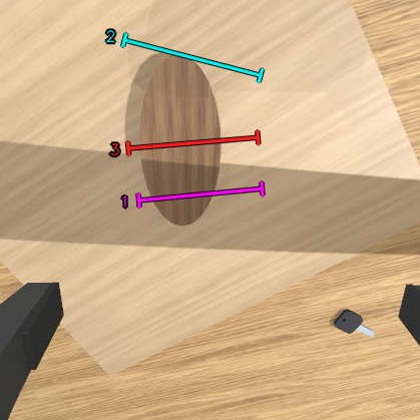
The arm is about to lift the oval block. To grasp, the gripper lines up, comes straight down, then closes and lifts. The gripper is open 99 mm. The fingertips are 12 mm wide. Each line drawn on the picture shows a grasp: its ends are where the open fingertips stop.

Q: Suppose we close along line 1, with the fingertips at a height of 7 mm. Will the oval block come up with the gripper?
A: Yes
